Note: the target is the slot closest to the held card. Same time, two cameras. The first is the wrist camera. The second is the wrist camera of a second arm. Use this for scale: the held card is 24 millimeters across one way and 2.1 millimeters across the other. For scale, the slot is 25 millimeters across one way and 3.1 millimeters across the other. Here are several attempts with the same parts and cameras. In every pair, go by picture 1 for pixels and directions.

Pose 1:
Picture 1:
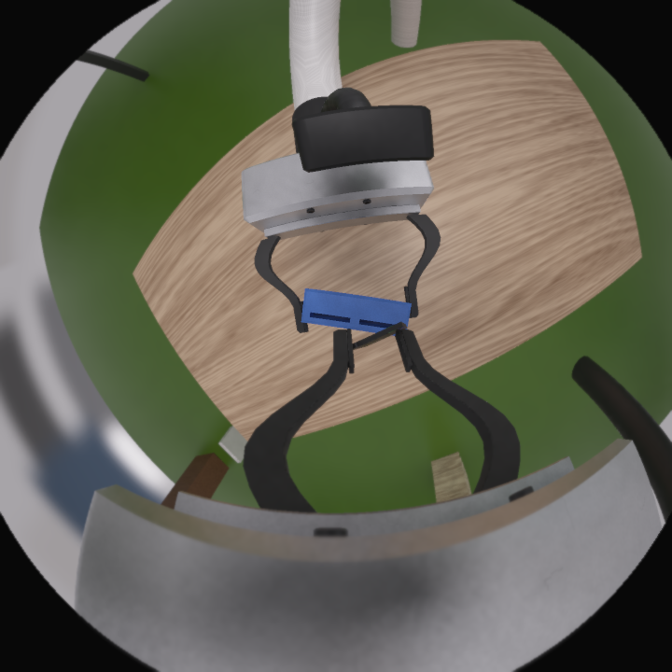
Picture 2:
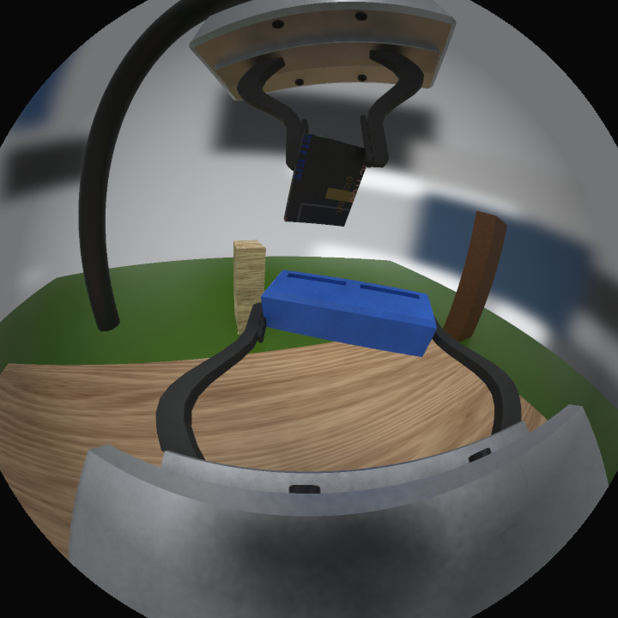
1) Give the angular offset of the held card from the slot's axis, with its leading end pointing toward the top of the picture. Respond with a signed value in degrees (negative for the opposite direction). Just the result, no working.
-8.8
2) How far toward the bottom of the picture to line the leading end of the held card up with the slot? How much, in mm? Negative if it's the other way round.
-3
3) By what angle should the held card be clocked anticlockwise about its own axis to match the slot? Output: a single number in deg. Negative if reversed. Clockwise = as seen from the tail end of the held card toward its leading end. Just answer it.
-33.8
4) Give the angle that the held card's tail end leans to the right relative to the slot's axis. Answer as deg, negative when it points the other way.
-14.5
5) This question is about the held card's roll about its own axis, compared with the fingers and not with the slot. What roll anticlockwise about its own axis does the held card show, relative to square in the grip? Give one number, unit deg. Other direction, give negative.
23.9
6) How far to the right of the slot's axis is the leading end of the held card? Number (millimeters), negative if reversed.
1
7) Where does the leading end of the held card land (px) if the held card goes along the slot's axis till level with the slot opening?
(381, 329)

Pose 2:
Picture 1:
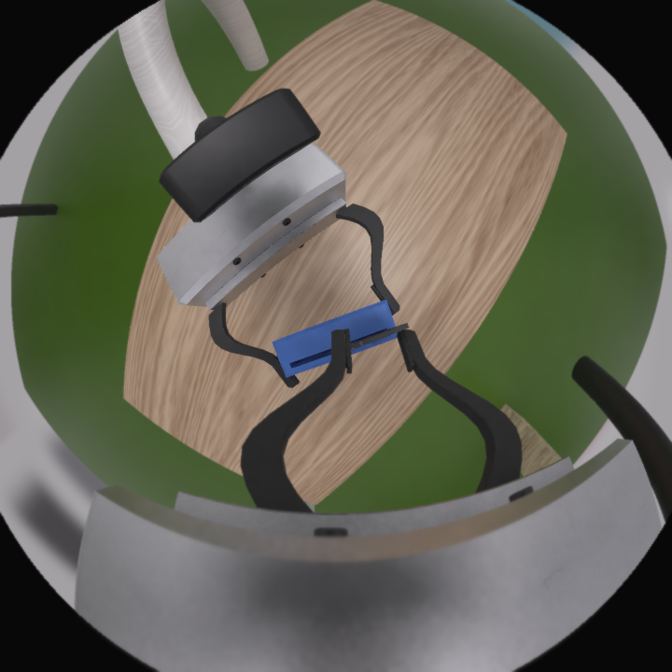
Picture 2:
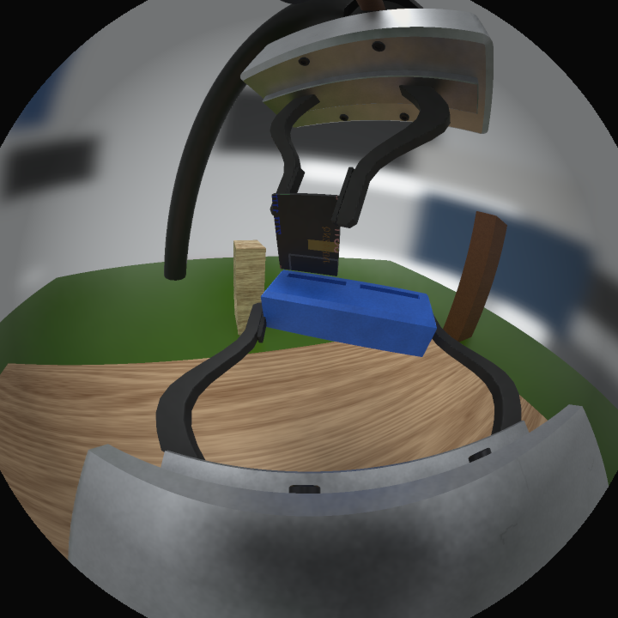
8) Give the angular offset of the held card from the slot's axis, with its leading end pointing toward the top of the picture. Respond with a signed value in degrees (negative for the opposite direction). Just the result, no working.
-6.6
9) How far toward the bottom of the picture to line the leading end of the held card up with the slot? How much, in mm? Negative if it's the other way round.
1
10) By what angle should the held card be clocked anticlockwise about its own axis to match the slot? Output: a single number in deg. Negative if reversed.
-0.6
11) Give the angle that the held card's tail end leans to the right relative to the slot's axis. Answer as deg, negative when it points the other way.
-2.4
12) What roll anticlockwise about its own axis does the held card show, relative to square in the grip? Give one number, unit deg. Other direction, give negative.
20.3
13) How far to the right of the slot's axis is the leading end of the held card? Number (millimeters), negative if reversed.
3
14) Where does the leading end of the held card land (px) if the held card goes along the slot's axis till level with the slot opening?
(371, 336)

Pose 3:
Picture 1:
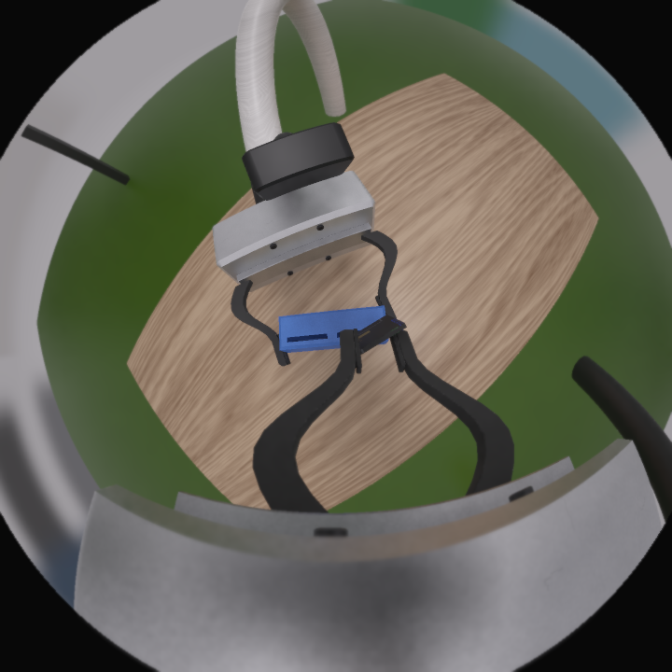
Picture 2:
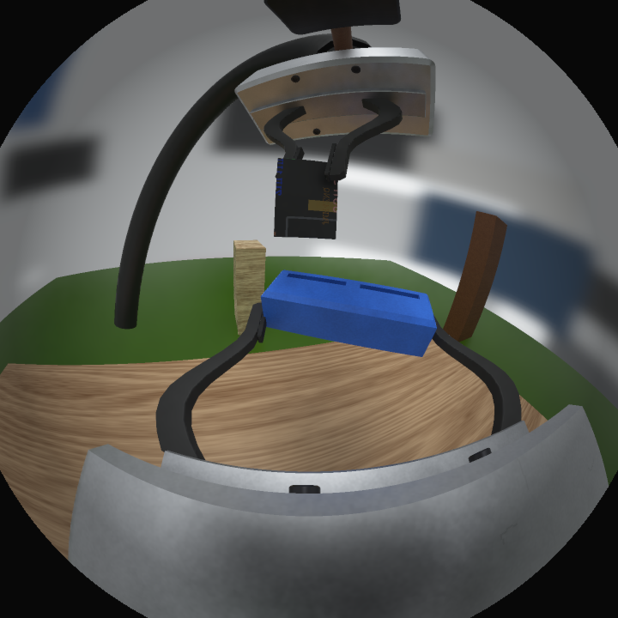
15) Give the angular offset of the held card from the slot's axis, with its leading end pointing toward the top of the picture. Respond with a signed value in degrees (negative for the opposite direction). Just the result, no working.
20.7
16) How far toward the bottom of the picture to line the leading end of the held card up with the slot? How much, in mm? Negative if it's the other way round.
-1
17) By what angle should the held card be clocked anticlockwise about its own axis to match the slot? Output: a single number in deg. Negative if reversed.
-25.8
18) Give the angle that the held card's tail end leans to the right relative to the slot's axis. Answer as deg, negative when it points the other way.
5.7
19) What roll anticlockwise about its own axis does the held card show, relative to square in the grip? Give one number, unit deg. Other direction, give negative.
31.1
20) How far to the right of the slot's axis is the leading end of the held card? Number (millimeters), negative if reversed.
5
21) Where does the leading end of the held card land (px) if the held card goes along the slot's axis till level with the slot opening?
(366, 334)
